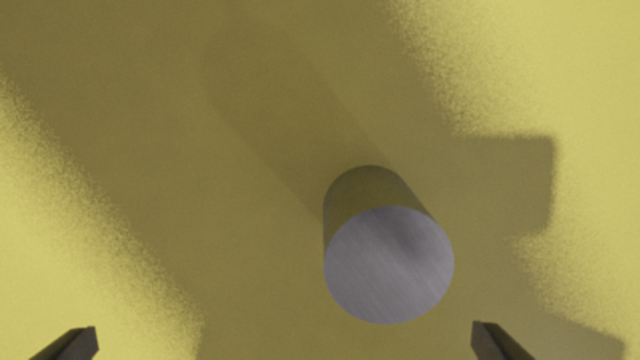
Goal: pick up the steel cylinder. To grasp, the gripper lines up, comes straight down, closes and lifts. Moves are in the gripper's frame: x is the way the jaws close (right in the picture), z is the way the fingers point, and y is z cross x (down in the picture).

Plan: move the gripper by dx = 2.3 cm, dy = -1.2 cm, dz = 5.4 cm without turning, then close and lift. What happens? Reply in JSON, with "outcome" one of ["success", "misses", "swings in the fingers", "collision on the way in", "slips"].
{"outcome": "success"}

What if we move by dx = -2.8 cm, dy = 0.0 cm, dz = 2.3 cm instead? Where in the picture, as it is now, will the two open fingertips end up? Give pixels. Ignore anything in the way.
(46, 290) and (350, 286)

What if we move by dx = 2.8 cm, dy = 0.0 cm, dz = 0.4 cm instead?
(214, 325) and (572, 321)

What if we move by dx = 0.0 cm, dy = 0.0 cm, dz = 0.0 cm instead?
(97, 337) and (469, 332)

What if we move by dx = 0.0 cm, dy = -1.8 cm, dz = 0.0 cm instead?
(84, 272) and (474, 267)

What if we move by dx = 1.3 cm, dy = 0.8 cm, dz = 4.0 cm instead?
(200, 283) and (464, 279)
